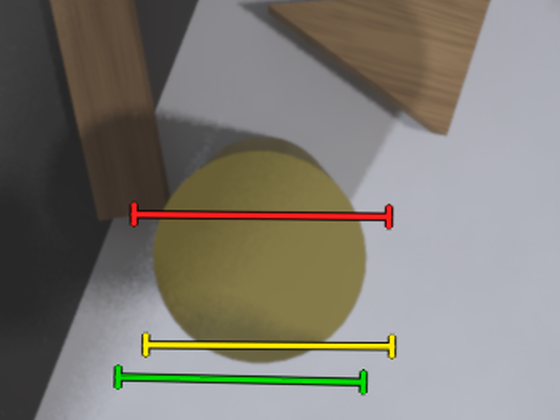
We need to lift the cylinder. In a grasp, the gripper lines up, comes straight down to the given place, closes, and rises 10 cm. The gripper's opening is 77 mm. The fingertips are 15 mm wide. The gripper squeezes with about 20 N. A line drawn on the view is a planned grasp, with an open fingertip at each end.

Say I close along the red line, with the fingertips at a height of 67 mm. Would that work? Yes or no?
Yes
